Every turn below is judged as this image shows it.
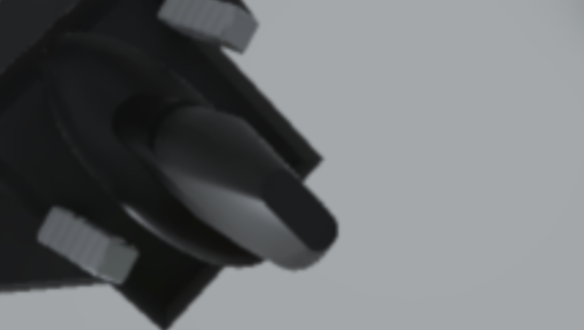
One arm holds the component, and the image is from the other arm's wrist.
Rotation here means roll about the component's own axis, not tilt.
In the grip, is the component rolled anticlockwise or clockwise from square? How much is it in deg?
clockwise, 17°

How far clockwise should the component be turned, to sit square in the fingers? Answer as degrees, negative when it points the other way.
-17
